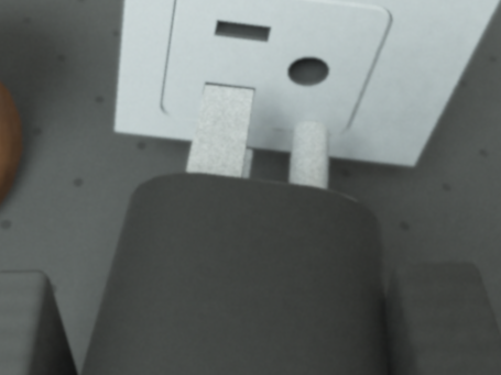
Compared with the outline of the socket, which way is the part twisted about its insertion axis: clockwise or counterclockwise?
It's twisted counterclockwise.

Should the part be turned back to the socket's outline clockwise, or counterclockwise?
clockwise

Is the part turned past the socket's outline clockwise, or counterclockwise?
counterclockwise

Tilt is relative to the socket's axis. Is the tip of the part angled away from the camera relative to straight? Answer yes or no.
no

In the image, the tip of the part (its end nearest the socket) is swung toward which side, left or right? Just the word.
right

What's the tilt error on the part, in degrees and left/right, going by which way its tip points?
7° right

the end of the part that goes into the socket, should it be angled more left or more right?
left

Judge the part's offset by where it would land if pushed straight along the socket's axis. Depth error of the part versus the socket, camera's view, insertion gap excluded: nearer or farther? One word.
nearer
